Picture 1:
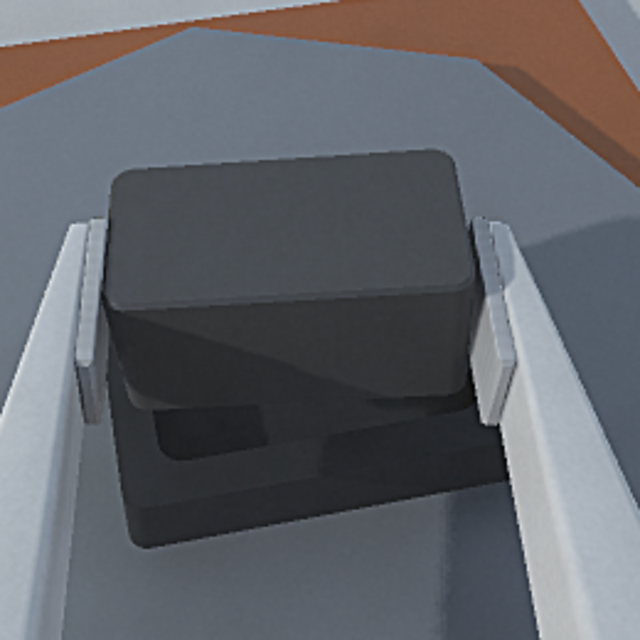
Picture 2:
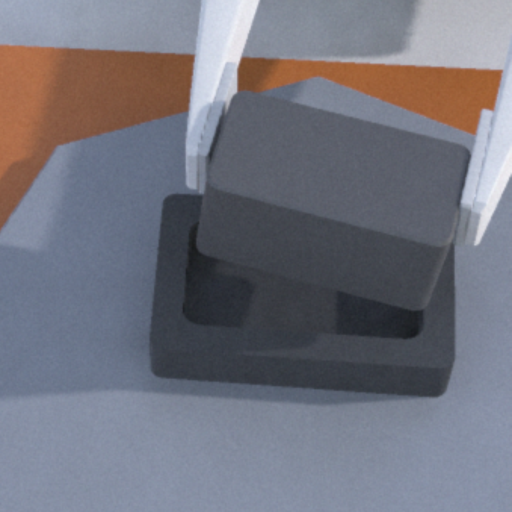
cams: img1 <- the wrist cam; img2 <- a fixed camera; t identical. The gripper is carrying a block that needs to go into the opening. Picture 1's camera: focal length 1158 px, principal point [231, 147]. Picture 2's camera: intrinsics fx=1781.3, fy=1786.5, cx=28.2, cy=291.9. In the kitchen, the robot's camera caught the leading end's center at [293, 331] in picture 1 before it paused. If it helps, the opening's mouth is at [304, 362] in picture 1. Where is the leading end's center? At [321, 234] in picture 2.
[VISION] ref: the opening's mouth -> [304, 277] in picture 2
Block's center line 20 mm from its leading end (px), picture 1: [284, 231]
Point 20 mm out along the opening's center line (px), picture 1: [308, 270]
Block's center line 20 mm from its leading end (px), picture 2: [338, 169]
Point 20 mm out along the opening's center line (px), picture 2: [311, 215]
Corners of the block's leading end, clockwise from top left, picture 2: [225, 161], [444, 218], [422, 312], [196, 251]
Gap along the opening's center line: 1.1 cm
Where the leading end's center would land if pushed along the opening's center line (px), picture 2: [317, 267]
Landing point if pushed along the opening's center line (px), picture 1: [292, 379]
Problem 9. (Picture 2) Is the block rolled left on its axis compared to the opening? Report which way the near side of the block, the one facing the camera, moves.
Yes
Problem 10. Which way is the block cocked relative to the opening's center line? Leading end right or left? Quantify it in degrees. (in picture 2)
Left, 4°
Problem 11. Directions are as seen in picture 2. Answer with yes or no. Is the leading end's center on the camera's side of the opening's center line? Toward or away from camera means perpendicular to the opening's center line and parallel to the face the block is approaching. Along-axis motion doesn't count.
No
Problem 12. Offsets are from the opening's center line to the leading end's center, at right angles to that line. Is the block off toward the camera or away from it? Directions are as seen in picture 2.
away
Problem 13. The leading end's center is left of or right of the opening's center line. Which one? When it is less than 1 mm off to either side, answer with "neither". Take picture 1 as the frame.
Left
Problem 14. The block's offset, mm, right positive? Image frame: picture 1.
-2 mm
